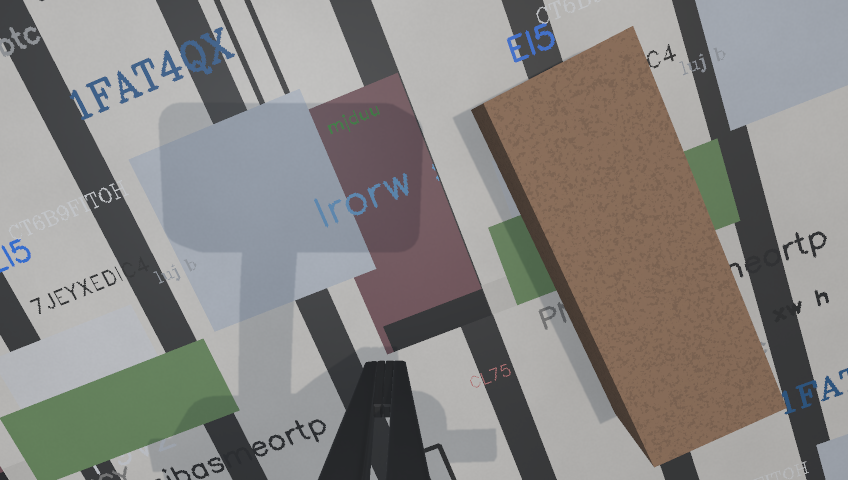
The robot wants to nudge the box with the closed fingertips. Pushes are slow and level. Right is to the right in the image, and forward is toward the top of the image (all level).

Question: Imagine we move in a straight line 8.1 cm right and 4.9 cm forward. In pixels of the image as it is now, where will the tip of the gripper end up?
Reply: (691, 190)

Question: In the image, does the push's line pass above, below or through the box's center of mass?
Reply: Above it

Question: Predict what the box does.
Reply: It slides, and turns clockwise by about 25° (seen from above).

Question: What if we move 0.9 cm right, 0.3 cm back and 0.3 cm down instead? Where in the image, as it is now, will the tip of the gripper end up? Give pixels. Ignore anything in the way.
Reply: (417, 373)

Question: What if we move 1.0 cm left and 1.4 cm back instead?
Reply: (353, 411)

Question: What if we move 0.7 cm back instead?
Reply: (386, 389)
